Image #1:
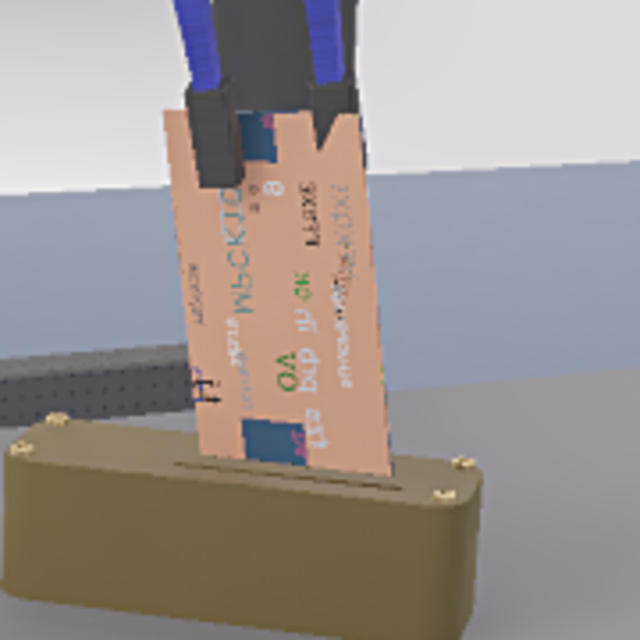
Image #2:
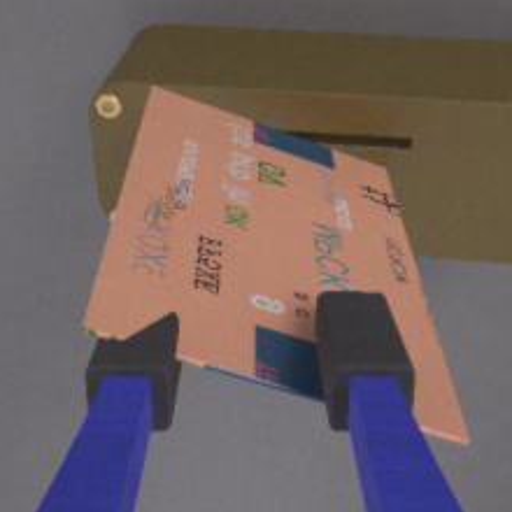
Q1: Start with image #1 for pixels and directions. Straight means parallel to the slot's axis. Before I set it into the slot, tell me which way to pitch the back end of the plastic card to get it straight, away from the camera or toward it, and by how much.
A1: Away from the camera by 3°
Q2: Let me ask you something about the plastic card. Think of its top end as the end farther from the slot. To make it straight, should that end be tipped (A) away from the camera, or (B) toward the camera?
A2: A
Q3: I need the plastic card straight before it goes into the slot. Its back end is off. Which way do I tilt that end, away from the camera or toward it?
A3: Away from the camera.
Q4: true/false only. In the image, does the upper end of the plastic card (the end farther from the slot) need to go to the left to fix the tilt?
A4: false
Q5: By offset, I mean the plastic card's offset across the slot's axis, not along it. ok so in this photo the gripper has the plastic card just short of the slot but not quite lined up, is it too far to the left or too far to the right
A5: too far to the right
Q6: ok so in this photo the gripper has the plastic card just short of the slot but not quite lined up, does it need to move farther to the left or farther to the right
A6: farther to the left
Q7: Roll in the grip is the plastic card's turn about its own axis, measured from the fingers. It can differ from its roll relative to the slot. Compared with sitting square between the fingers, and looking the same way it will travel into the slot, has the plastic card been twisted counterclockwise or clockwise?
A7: clockwise
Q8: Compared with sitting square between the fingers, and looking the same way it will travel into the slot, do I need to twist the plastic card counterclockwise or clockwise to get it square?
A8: counterclockwise
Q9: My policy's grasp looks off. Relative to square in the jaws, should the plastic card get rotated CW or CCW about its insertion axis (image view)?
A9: CCW
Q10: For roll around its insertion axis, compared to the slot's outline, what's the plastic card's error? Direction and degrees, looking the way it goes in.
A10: Clockwise 21°
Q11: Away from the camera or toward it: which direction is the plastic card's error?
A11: Toward the camera.
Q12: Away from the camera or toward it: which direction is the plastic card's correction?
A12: Away from the camera.
